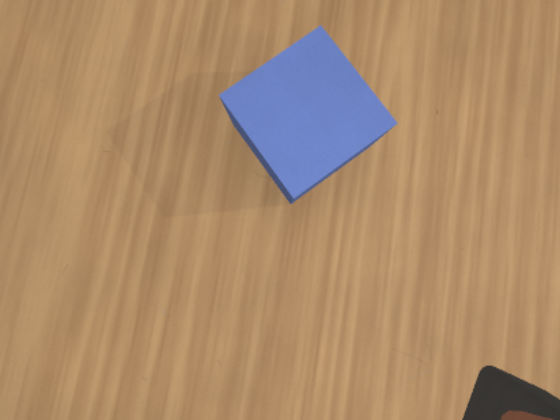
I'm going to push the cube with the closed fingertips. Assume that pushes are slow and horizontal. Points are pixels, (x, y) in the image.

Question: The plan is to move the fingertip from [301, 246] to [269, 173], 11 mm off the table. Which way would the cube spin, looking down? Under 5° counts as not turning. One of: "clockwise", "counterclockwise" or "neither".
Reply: clockwise
